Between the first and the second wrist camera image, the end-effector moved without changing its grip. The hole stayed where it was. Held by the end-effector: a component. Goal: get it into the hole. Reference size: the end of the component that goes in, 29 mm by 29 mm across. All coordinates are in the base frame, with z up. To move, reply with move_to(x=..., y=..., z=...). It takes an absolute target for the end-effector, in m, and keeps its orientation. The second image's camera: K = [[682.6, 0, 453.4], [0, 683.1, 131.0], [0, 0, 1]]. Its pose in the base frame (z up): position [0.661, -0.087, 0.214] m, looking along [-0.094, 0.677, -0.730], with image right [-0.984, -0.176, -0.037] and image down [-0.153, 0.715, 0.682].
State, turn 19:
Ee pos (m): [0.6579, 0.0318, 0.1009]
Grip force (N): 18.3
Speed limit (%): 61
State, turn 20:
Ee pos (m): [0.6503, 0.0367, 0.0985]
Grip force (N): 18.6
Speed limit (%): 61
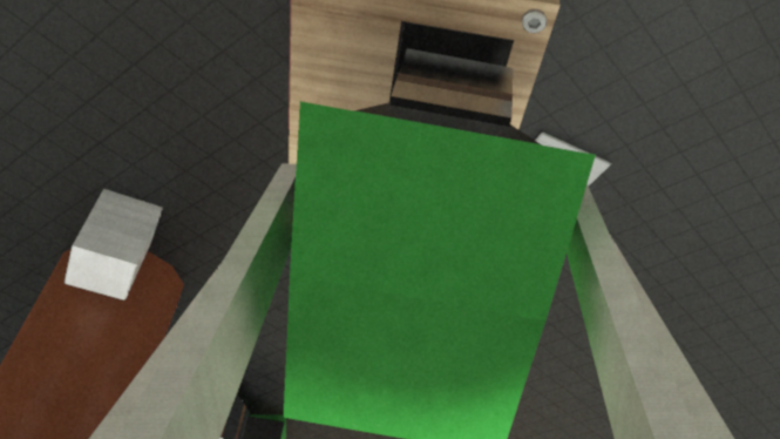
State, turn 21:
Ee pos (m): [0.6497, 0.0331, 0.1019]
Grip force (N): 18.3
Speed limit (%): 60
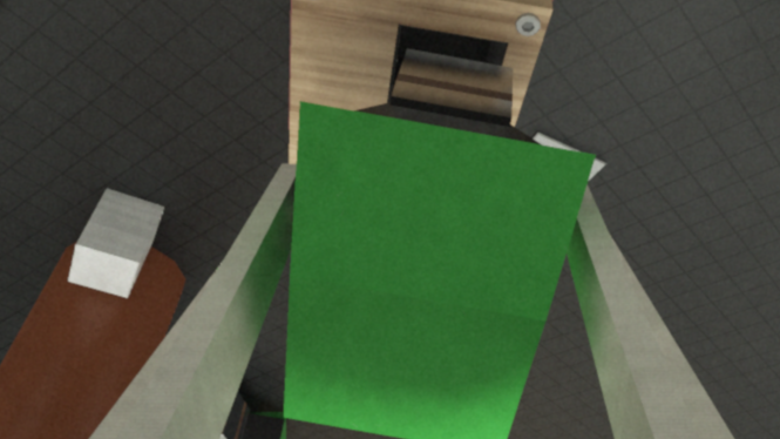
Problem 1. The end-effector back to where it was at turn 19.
move_to(x=0.6579, y=0.0318, z=0.1009)
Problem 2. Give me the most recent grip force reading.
18.3 N
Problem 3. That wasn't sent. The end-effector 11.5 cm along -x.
move_to(x=0.5347, y=0.0331, z=0.1019)
